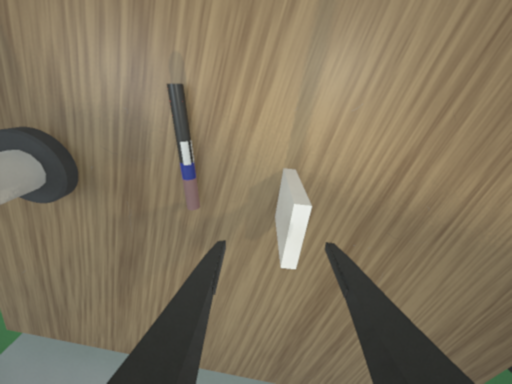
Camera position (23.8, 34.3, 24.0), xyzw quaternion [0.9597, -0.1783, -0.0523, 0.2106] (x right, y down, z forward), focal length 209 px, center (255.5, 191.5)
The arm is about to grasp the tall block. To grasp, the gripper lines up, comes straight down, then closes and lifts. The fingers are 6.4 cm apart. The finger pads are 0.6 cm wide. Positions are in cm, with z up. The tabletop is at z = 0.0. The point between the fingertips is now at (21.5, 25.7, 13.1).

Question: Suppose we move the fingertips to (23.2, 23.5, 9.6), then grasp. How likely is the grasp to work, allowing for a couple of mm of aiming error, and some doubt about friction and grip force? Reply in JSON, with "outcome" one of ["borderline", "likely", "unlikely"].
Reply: {"outcome": "unlikely"}

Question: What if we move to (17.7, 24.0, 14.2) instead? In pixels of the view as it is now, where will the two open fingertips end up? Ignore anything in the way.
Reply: (183, 290) and (279, 292)

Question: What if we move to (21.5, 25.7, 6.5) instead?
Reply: (236, 198) and (305, 199)

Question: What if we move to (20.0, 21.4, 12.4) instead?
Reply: (233, 285) and (316, 287)

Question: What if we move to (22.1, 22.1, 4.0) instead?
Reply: (257, 213) and (315, 214)
